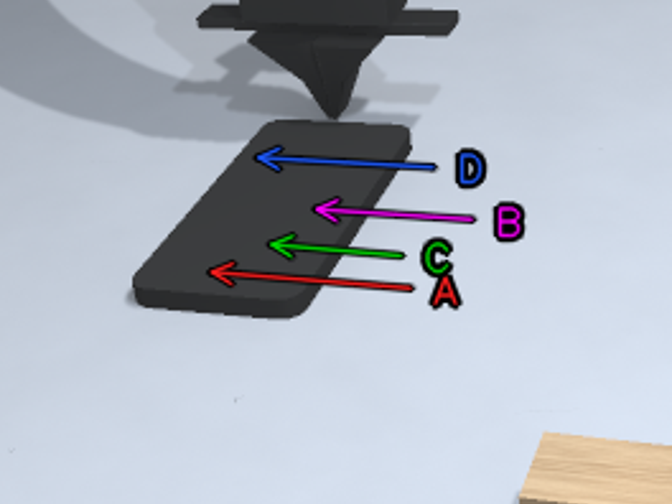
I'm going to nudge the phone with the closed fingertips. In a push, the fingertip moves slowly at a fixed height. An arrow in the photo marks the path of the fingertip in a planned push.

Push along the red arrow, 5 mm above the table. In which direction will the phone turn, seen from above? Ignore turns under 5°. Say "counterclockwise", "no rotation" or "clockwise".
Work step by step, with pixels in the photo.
The push goes from (410, 288) to (212, 272).
In the photo, it goes mostly left.
The center of mass is at (282, 208).
The push's line passes below the center of mass.
Pushing left, below the center of mass, turns it clockwise.
Answer: clockwise
